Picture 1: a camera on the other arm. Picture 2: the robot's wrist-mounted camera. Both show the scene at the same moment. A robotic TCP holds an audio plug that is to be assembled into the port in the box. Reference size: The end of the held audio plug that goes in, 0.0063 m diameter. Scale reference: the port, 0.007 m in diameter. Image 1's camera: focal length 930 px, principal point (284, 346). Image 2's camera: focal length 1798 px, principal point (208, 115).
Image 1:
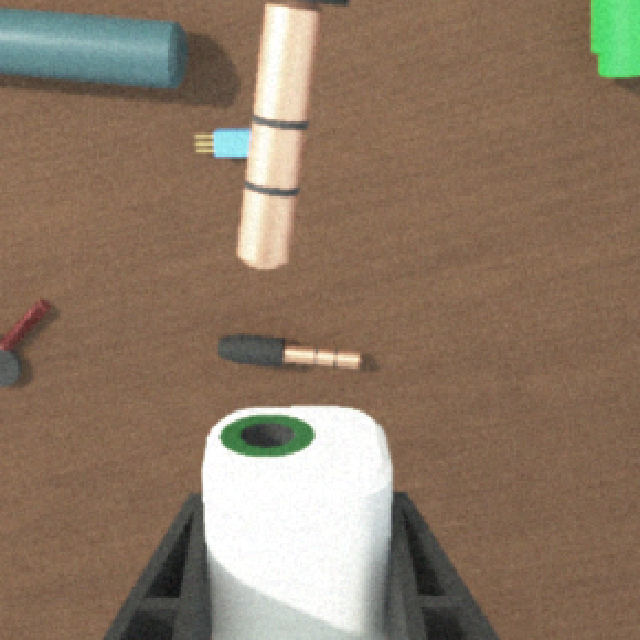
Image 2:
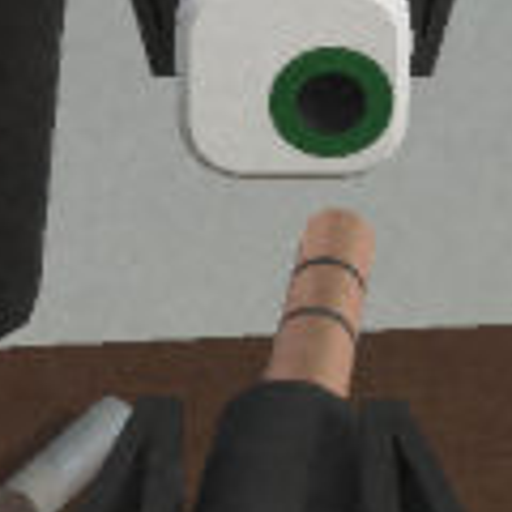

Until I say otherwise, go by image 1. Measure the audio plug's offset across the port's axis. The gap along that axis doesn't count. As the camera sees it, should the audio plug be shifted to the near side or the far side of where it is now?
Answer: the near side
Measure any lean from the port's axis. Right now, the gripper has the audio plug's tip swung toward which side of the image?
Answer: Left
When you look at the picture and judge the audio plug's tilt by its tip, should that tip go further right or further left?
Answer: The tip should go further right.
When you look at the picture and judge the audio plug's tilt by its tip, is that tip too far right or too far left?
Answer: The tip is too far left.
